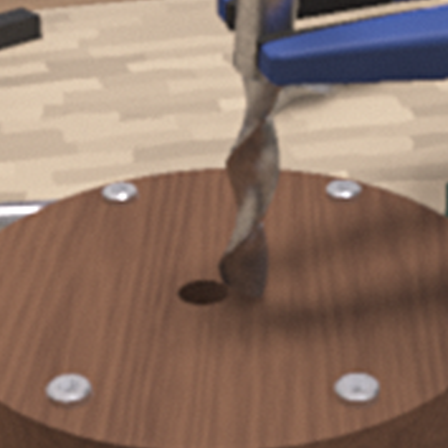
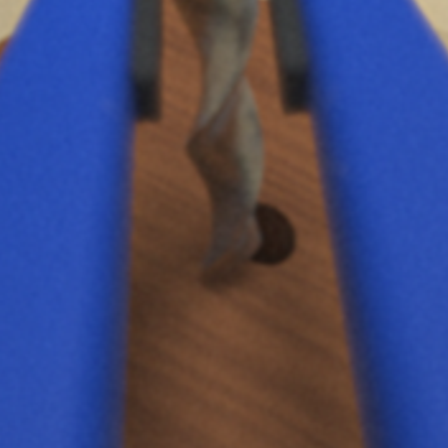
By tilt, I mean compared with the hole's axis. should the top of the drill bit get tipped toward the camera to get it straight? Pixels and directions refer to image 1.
no
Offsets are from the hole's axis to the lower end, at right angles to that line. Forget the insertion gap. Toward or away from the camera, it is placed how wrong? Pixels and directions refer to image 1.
Too much toward the camera
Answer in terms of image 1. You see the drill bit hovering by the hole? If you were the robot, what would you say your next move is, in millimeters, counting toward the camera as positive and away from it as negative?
-2.6 mm
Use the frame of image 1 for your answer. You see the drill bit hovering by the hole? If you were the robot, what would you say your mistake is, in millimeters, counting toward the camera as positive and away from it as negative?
+2.6 mm
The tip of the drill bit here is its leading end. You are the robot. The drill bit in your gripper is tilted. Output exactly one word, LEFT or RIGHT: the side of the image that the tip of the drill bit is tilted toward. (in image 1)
LEFT
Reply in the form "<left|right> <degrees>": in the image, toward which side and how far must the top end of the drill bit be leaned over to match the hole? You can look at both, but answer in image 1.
left 5
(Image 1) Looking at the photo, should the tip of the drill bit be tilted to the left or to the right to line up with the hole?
To the right.
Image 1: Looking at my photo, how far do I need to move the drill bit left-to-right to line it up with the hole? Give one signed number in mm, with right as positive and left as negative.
-6.6 mm
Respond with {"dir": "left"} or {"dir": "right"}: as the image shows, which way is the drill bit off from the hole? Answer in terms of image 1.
{"dir": "right"}
